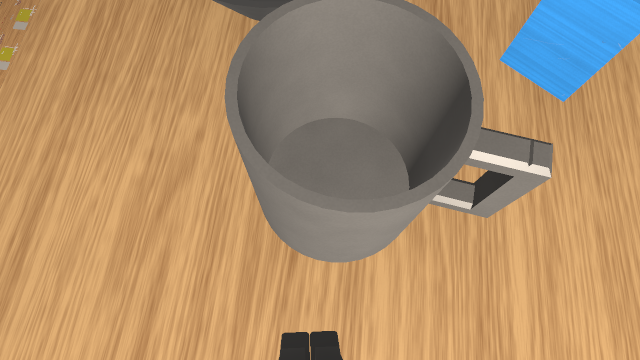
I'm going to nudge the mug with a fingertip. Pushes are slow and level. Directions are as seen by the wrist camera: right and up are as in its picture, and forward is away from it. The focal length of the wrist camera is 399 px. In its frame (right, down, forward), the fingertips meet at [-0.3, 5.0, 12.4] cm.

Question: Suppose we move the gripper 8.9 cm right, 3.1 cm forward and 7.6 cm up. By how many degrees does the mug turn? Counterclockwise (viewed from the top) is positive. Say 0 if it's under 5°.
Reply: 27
